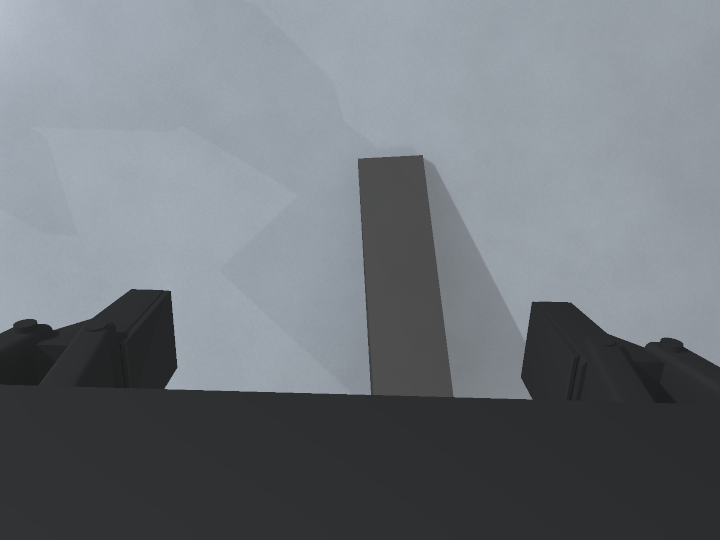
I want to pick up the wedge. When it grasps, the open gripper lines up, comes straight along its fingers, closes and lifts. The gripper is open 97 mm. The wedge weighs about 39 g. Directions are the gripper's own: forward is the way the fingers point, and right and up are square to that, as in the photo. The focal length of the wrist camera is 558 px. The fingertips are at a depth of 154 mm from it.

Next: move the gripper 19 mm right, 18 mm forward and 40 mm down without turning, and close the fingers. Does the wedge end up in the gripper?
Yes.

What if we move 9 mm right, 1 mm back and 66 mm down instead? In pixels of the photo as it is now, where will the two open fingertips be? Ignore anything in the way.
[219, 522] and [527, 529]

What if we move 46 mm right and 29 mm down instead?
[339, 424] and [667, 433]
